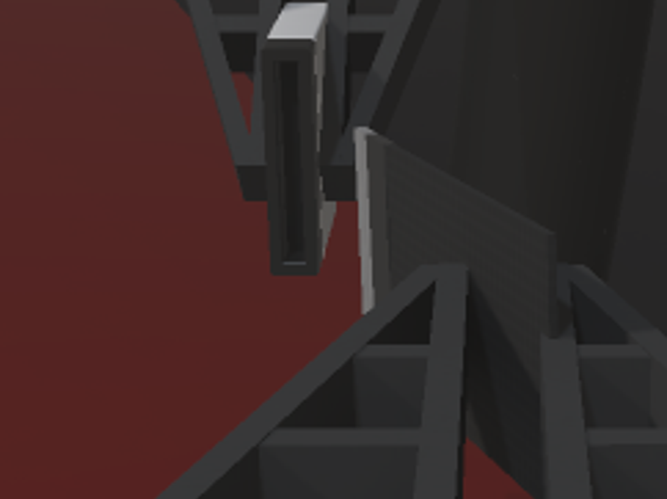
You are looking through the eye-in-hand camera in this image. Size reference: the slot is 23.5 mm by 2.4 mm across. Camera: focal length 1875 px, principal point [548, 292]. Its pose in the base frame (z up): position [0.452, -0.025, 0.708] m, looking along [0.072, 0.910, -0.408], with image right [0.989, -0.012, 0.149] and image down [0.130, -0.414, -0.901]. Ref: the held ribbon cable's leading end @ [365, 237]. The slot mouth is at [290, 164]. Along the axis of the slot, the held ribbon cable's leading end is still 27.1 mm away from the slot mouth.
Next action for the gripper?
Swing the held ribbon cable's rear end 18° left and 12° to the far side, pivoting on its tip. Move the held ribbon cable 10 mm left and 3 mm to the far side. Then push it straight in.

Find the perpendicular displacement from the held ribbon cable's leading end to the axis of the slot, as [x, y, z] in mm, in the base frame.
[-10.2, -0.1, -1.8]

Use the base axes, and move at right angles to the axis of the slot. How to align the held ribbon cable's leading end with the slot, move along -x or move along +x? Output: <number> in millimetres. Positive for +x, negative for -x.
-10

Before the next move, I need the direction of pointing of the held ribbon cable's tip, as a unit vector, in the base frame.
[-0.33, 0.92, -0.21]

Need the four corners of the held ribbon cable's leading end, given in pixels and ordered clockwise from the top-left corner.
[354, 127], [365, 126], [375, 343], [364, 345]

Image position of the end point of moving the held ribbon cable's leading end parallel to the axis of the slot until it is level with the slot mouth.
[381, 161]
